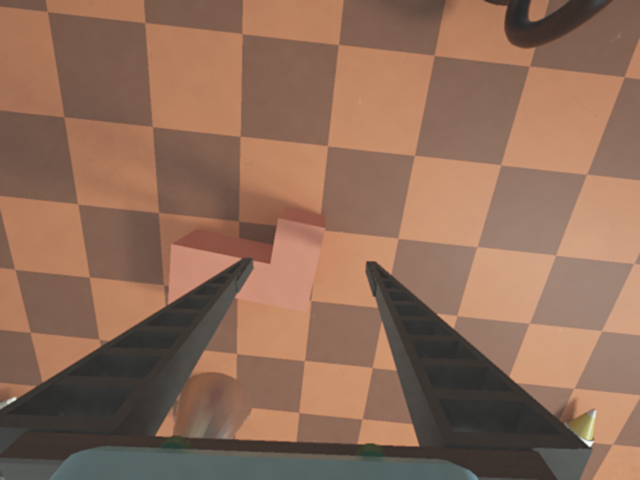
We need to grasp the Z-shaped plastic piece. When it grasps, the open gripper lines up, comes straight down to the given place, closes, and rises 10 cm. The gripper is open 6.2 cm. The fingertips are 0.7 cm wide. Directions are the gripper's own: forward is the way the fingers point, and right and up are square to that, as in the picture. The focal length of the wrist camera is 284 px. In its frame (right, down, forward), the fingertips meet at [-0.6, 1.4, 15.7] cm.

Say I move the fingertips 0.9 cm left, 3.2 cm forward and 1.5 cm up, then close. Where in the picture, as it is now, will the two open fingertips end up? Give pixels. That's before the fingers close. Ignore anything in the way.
[251, 222] and [347, 224]

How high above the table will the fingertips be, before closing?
1.7 cm

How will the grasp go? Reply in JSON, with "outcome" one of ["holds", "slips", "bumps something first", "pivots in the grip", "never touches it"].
{"outcome": "holds"}

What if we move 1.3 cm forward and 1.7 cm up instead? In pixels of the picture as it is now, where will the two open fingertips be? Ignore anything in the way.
[257, 227] and [364, 230]

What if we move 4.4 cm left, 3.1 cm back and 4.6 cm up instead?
[121, 183] and [273, 187]

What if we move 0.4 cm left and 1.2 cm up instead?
[245, 242] and [359, 246]
